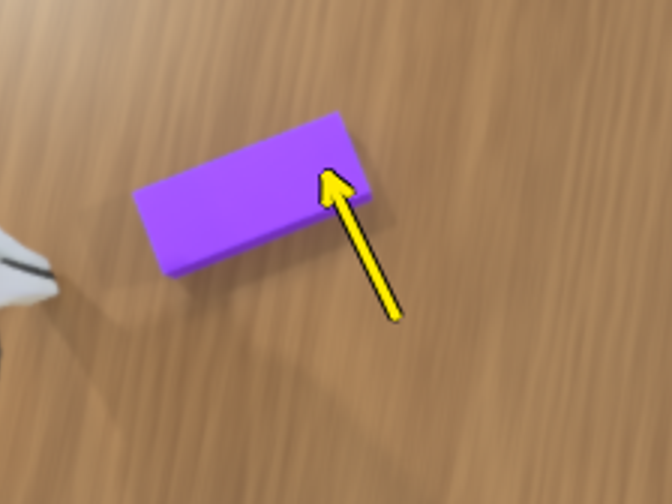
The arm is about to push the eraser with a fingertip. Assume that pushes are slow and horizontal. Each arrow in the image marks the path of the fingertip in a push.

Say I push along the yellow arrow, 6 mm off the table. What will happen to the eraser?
It slides, and turns counterclockwise by about 20° (seen from above).
